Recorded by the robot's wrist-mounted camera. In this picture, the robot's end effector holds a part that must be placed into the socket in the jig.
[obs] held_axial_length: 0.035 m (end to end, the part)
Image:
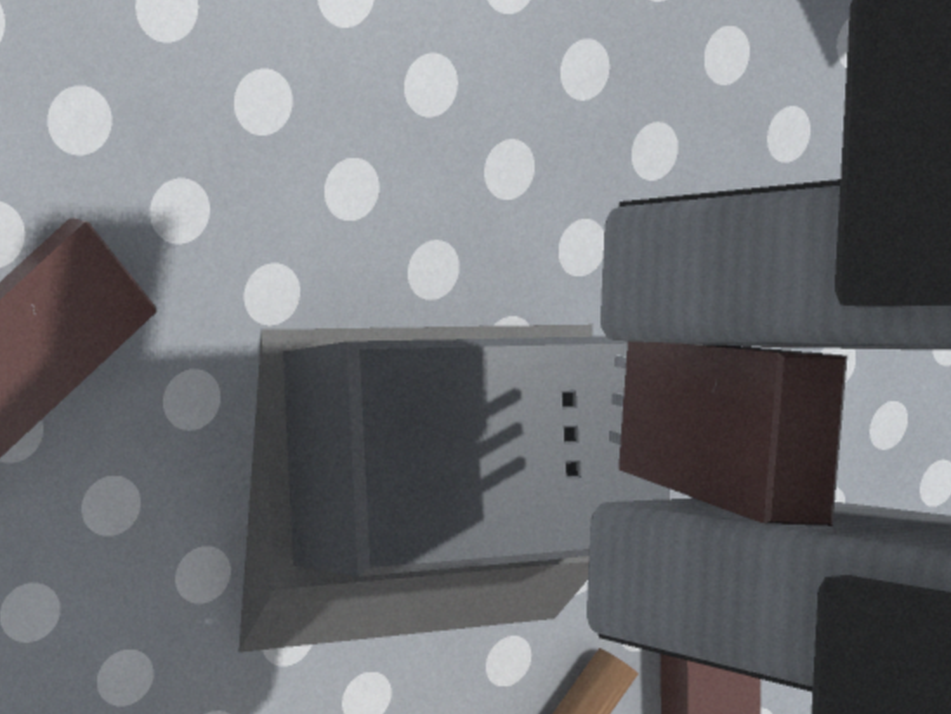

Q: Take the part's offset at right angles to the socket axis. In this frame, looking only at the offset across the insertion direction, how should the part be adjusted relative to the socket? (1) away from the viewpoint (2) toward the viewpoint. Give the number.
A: 1
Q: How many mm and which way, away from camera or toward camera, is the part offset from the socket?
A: 1.7 mm toward the camera.
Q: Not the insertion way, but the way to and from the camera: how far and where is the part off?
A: 1.7 mm too close to the camera
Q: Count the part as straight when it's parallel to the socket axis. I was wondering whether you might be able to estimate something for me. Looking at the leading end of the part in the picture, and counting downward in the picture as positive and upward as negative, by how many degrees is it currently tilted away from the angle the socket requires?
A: -6°
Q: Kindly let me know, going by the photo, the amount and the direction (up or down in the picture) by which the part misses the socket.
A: Up, 3.3 mm
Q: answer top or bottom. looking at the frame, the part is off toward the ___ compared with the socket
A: top
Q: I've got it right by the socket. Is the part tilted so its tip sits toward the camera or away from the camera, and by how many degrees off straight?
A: Tip away from the camera, 22°
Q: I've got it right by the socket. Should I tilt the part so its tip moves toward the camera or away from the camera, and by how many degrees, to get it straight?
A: Tip toward the camera, 22°
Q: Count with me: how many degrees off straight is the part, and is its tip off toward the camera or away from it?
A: 22 degrees, away from the camera.
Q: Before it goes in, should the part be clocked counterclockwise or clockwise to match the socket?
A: counterclockwise
